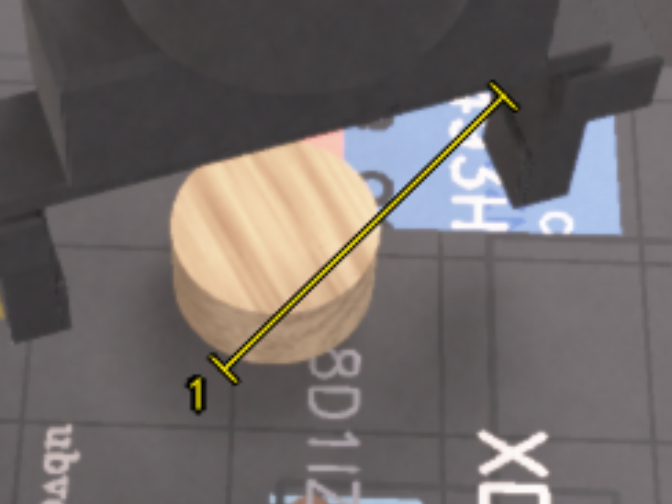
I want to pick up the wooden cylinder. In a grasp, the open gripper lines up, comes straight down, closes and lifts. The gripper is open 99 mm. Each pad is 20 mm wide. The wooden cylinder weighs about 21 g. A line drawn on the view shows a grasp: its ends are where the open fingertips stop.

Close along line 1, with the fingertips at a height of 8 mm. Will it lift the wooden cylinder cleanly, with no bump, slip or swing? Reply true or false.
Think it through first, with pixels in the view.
Open fingertips: (224, 369) and (503, 96)
Way in: clear.
The fingers overlap it by 14 mm from their tips.
Width at the pads: 44 mm
Once gripped, the pads press on it about 5° from head-on.
Weight: about 21 g
Center of mass: (274, 251), 11 mm horizontally from the middle of where it's gripped
The pads can hold that.
Answer: true
